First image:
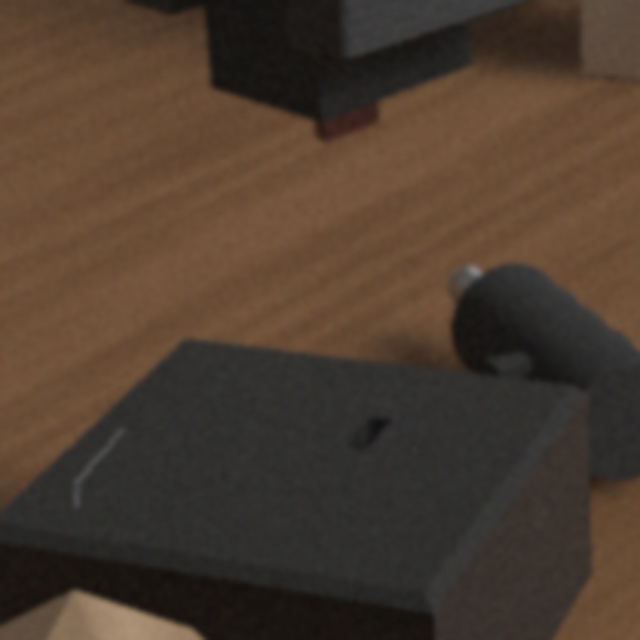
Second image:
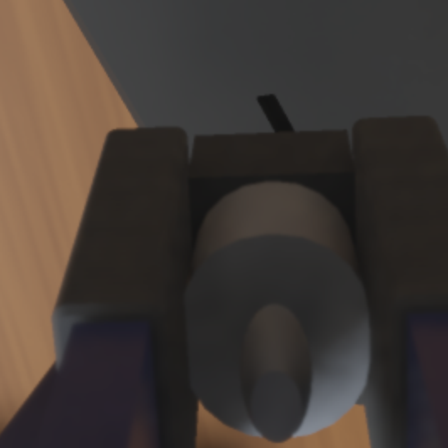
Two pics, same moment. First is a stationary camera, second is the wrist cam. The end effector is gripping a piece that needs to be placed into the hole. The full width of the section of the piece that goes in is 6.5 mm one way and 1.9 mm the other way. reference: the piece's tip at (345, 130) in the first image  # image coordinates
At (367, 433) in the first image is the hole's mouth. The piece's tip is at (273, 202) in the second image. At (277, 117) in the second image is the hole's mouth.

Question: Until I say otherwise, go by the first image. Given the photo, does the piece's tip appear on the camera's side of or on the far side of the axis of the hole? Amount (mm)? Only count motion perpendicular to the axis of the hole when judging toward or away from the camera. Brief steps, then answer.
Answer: The first image: tip at (345, 130), hole at (367, 433)
The second image: tip at (273, 202), hole at (277, 117)
Let g be the gap along the axis, d the offset away from the first image's camera, and s the offset to the right in the first image
s ≈ -0.6 mm
In the first image it looks 25.0 mm out along the axis: 0.9 g + 0.43 d = 25.0
In the second image it looks -0.8 mm across the axis (right is positive): 0.72 d - 0.69 s = -0.8
Solving: g = 28.6 mm, d = -1.7 mm
So: Camera's side, 1.7 mm

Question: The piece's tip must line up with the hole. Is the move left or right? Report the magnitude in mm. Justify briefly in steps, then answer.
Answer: Tip at (345, 130), hole at (367, 433)
Gap along the axis ≈ 28.5 mm
Pushed straight in, it lands at (361, 442)
Its miss has a component of 6.8 px left
Scale that way ≈ 11.53 px/mm
Offset = 6.8 / 11.53 = 0.6 mm
So: Right, 0.6 mm

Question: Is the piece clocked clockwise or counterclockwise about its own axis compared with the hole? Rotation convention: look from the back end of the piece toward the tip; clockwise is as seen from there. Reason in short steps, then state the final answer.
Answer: Across its tip, its midline runs from (317, 141) to (372, 120)
Matched to the hole, that would run from (331, 144) to (358, 117)
So it's rolled about 25° clockwise
So: Clockwise
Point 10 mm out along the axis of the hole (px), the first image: (362, 326)
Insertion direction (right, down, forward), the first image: [0.07, 0.97, 0.25]
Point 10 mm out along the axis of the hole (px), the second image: (279, 148)
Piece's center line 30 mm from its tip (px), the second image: (275, 354)
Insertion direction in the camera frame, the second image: [0.07, -0.36, 0.93]
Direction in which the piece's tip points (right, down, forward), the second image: [0.09, -0.34, 0.94]
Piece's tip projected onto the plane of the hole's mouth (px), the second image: (269, 105)

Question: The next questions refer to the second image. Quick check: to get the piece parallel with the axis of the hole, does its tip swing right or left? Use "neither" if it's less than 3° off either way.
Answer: neither
